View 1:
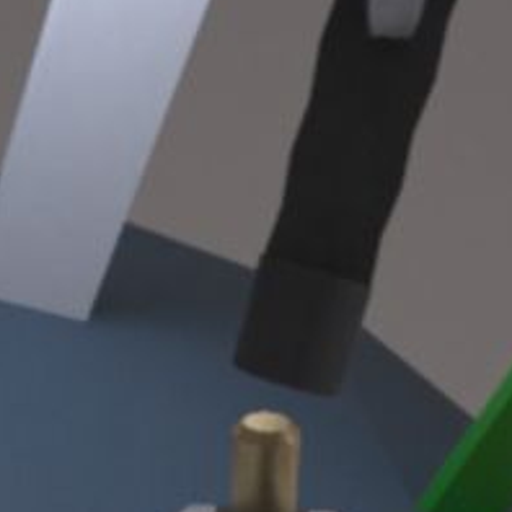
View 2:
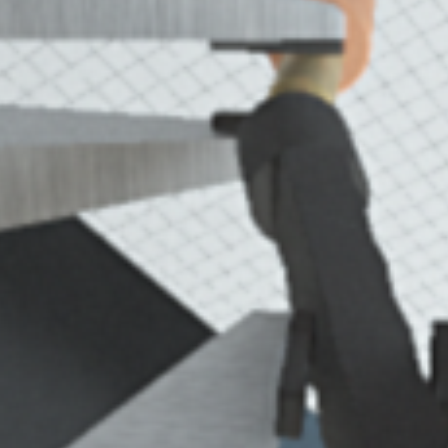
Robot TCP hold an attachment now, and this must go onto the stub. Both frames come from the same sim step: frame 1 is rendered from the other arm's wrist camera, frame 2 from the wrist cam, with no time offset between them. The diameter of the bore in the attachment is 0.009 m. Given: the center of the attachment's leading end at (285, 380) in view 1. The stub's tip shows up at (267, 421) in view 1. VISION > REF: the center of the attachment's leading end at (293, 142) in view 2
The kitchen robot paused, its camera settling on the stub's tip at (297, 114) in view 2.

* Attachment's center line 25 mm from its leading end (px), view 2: (329, 263)
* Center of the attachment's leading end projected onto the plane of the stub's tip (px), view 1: (282, 423)
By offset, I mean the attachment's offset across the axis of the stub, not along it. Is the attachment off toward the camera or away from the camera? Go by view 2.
away from the camera
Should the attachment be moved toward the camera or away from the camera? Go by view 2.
toward the camera
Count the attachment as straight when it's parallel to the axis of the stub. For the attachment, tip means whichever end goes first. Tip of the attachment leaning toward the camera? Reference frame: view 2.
Yes
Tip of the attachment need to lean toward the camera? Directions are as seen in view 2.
No
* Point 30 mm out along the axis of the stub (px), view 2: (274, 191)
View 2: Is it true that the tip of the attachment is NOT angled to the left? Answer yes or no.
no
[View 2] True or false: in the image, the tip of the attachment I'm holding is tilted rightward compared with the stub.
False
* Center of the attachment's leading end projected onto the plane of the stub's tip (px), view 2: (296, 130)
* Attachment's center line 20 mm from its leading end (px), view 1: (335, 204)
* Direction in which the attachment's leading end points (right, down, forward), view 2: [-0.24, -0.65, 0.72]
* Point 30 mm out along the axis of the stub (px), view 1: (281, 148)
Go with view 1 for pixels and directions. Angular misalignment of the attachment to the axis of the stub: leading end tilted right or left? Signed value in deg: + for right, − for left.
-13
